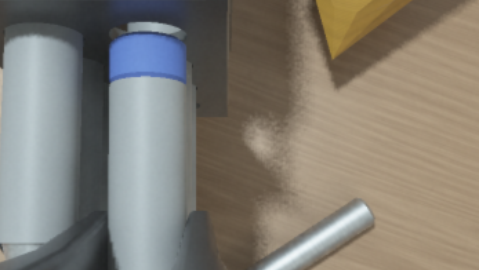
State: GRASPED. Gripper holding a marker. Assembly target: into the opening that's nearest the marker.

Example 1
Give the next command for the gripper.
It's lined up and straight, so guide it straight in.
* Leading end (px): [148, 42]
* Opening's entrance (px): [148, 36]
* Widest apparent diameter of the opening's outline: 78 px
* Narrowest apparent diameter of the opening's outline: 26 px
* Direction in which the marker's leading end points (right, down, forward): [-0.01, -0.99, 0.12]
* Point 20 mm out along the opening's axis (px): [147, 130]
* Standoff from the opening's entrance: 1.5 mm
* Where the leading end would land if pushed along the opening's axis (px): [148, 35]
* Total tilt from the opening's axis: 1°
